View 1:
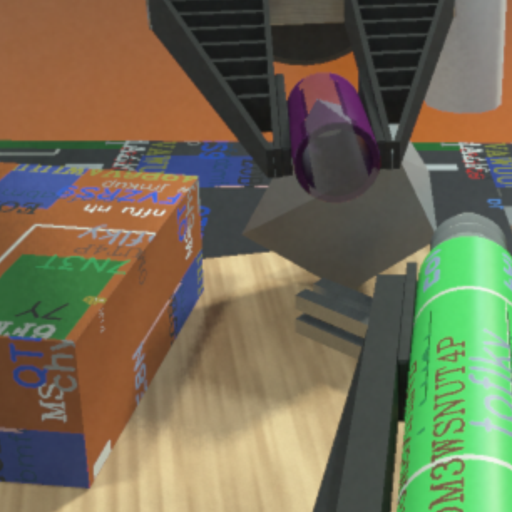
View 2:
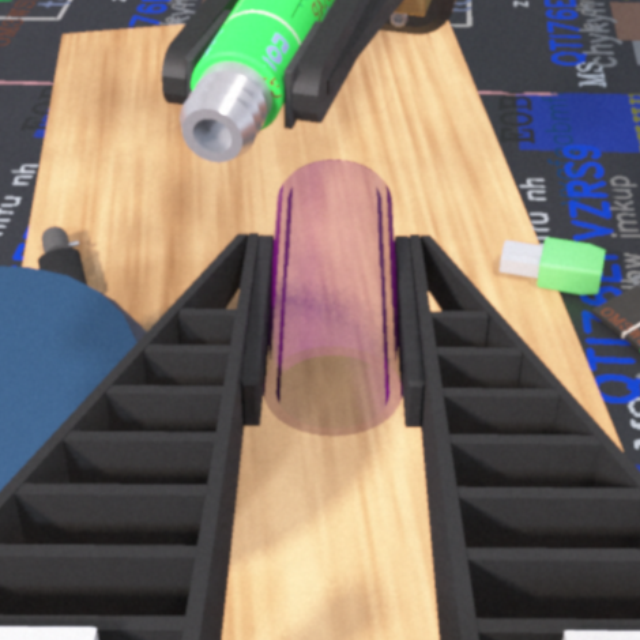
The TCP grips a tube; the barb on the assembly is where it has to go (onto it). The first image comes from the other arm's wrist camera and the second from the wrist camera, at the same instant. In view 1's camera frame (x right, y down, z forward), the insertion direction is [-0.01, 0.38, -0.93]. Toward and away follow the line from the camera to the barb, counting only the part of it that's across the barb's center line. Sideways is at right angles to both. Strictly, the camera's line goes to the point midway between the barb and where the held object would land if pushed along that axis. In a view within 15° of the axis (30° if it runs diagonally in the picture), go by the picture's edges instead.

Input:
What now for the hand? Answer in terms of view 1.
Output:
Tilt the tube's rear end 12° right and 5° to the near side, pivoting on its leading end. Move the tube 28.3 mm right and 1.6 mm to the far side. Then slide it straight on.

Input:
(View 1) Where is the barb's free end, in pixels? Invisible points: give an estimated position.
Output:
(468, 239)

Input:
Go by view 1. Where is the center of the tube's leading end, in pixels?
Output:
(337, 163)

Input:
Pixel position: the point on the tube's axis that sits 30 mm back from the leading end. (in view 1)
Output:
(326, 119)

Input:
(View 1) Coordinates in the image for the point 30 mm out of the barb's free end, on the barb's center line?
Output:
(468, 174)

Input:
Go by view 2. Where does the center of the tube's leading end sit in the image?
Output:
(334, 204)

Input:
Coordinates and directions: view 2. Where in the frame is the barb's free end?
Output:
(212, 136)

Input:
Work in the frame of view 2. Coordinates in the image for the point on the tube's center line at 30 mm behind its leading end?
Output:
(333, 343)

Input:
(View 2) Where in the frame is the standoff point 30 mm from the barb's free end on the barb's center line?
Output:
(155, 236)

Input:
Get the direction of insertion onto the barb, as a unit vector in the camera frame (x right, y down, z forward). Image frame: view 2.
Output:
[0.21, -0.63, 0.74]

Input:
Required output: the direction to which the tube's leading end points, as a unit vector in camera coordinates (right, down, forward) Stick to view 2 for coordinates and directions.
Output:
[0.00, -0.69, 0.72]

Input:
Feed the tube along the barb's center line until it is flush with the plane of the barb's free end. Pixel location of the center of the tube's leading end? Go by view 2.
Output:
(362, 129)

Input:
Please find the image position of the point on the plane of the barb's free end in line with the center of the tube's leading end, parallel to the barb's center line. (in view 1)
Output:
(322, 211)
